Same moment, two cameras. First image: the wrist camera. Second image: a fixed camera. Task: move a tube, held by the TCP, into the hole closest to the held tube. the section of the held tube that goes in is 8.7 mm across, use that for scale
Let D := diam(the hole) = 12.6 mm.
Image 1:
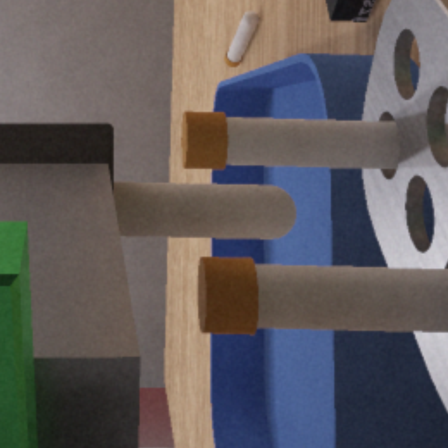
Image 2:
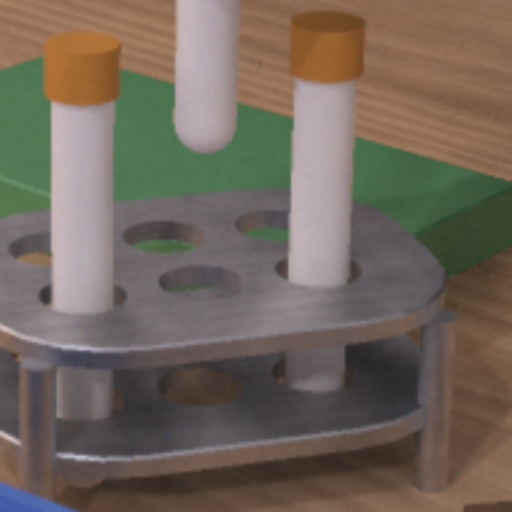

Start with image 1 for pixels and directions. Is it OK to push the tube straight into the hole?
Yes. It's lined up and straight, so slide it straight in.
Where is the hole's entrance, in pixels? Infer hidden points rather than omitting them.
[419, 213]
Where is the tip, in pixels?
[295, 212]
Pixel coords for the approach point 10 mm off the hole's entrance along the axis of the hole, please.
[359, 212]
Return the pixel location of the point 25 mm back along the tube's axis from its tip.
[146, 209]
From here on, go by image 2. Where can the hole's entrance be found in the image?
[201, 282]
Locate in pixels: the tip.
[204, 150]
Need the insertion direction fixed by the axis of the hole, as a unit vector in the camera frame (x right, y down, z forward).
[0.01, 0.94, 0.33]
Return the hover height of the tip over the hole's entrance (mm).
21 mm
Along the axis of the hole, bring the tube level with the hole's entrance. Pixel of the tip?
[201, 284]
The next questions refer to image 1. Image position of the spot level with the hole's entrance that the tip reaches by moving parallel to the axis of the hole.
[418, 215]
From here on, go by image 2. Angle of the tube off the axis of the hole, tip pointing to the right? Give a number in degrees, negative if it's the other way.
-0.5
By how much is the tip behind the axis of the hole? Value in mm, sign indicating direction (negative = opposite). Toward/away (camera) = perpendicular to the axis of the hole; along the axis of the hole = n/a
-1
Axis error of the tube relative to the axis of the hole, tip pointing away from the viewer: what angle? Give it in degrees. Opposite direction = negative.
-0.3
